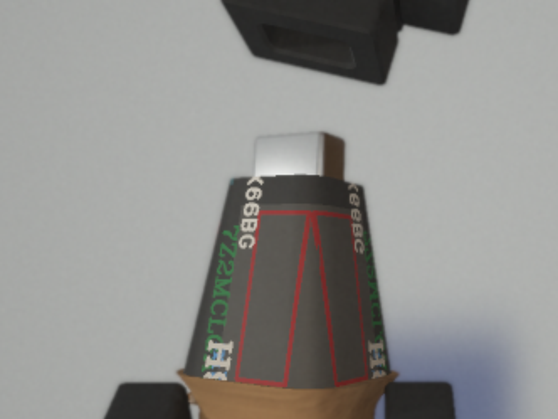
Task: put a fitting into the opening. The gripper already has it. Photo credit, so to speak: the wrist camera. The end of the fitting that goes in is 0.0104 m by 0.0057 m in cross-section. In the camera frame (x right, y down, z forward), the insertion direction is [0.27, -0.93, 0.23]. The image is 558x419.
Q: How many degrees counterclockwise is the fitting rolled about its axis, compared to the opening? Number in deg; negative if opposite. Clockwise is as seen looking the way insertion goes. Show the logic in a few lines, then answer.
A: Across its tip, its midline runs from [267, 140] to [334, 135]
Matched to the opening, that would run from [260, 137] to [340, 138]
So it's rolled about 21° counterclockwise
Final answer: 21

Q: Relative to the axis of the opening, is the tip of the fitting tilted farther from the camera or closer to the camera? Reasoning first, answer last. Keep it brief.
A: If it were straight, the fitting would be seen about 73° from end-on
It's seen about 79° from end-on
Its back end leans 79 - 73 = 6° farther from the camera, so its tip points closer to the camera
Final answer: closer

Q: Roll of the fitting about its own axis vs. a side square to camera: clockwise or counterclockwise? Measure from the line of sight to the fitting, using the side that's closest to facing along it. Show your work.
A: Across its tip, its midline runs from [267, 140] to [334, 135]
Square to the camera, that would run from [259, 135] to [340, 139]
So it's rolled about 35° counterclockwise
Final answer: counterclockwise

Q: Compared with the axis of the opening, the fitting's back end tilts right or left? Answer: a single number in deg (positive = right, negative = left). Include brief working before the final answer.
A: Tip at [300, 137]
30 mm back along its center line: [289, 388]
If it were straight, that would be at [219, 381]
The difference has a component of 70.8 px right
At about 8.71 px/mm, that's 70.8 / 8.71 = 8.1 mm
Its back end leans asin(8.1 / 30) = 16° that way, so its tip points left
Final answer: 16

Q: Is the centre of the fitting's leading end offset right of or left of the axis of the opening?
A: right

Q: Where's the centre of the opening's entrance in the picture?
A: [306, 46]

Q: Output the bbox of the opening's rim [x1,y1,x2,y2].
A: [257, 23, 353, 68]

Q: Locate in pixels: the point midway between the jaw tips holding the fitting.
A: [288, 412]

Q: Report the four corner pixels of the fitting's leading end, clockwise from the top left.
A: [253, 136], [322, 130], [346, 139], [280, 143]

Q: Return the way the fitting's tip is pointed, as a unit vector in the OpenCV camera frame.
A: [0.03, -1.00, 0.09]

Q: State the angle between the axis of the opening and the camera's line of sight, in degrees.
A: 66°

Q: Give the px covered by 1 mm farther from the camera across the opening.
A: 3.3

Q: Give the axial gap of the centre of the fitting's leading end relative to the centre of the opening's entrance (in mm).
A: 11.1 mm

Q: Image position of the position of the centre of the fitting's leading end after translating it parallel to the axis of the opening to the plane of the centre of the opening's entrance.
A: [327, 57]
